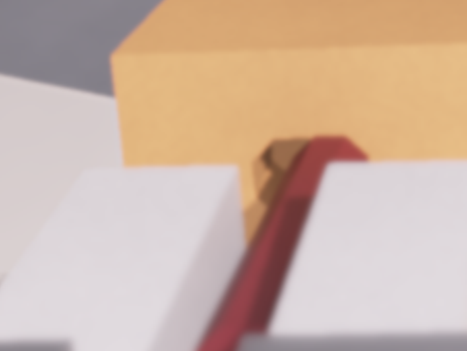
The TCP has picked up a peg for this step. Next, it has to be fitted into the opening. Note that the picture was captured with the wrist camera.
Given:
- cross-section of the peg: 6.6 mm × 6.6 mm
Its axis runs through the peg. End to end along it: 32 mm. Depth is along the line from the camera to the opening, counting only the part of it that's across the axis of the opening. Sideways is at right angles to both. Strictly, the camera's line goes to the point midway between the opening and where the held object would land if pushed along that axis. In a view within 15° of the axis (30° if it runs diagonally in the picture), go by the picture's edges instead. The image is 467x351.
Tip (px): [331, 170]
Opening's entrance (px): [294, 179]
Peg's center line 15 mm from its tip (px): [297, 249]

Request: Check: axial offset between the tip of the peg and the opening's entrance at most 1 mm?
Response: Yes
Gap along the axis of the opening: 0.2 mm
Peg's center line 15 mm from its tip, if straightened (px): [300, 251]
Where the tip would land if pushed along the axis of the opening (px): [332, 169]

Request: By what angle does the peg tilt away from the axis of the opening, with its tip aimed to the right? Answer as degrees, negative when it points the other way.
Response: +1.0

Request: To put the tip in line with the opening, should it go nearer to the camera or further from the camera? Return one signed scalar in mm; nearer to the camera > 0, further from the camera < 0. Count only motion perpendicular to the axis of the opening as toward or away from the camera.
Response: -2.1

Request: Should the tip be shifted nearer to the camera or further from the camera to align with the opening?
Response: Further

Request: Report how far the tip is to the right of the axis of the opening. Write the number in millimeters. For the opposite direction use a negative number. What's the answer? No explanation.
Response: +2.7

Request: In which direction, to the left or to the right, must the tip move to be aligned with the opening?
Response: Left
